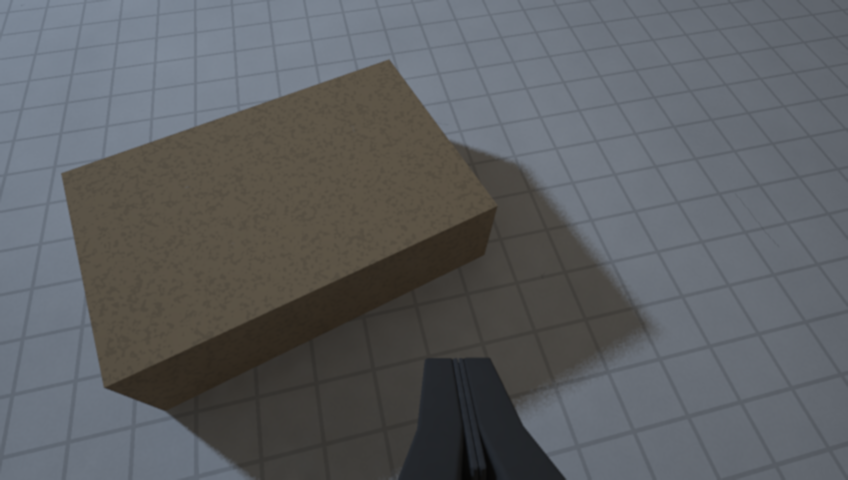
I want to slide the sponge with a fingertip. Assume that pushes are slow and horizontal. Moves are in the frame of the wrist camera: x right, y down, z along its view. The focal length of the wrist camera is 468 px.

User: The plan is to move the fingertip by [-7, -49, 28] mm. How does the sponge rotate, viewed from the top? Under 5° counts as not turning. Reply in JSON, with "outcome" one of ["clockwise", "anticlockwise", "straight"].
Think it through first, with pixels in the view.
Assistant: The push goes from [457, 388] to [427, 193].
In the view, it goes mostly up.
The center of mass is at [288, 217]. Projected to the push's height, it's at [281, 201].
The push's line passes right of the center of mass.
Pushing up, right of the center of mass, turns it counterclockwise.
Answer: {"outcome": "anticlockwise"}
